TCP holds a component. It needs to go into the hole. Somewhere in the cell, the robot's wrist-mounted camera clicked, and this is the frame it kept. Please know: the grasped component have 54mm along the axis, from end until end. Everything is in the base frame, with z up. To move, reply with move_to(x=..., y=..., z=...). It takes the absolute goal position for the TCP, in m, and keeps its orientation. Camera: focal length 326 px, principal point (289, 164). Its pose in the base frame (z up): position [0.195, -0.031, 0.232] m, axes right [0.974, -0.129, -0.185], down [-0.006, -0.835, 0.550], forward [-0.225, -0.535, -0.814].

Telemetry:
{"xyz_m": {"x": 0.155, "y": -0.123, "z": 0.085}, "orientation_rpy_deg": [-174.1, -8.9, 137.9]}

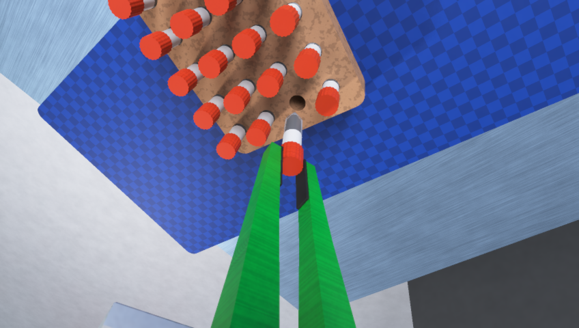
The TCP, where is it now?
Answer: {"x": 0.155, "y": -0.123, "z": 0.085}

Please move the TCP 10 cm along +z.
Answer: move_to(x=0.155, y=-0.123, z=0.185)
